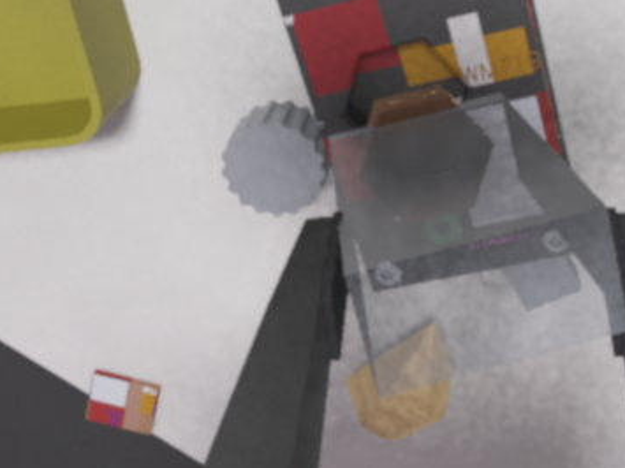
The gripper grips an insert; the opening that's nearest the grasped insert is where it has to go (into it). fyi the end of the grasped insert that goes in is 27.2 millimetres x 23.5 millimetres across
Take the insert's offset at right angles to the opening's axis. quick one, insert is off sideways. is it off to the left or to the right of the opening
to the right
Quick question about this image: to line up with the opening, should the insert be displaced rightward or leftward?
It should be displaced leftward.
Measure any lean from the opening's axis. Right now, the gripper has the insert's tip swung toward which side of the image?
Left
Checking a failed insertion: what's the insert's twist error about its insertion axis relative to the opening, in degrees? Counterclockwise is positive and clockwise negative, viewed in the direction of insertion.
-1.8°
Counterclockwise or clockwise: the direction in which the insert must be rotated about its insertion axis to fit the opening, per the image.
counterclockwise
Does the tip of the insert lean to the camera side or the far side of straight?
It leans to the far side, by 10.9°.
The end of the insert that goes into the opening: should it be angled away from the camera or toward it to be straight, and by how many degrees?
Toward the camera, 10.9°
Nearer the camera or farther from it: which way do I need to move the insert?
Farther from it.
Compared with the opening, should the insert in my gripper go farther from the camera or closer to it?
It should go farther from the camera.
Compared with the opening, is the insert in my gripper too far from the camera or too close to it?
It's too close to the camera.
